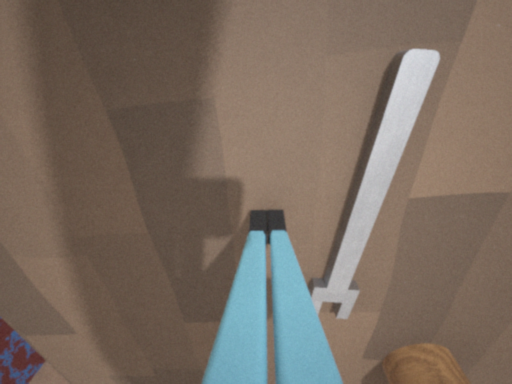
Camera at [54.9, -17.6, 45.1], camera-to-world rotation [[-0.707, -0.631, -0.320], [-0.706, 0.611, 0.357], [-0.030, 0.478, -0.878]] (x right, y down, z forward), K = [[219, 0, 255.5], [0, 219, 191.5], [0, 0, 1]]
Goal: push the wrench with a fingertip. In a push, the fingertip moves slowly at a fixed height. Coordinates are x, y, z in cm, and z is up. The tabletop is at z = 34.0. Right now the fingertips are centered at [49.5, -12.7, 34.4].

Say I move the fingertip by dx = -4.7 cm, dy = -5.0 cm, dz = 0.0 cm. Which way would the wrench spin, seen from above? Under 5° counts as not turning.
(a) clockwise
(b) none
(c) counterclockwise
a
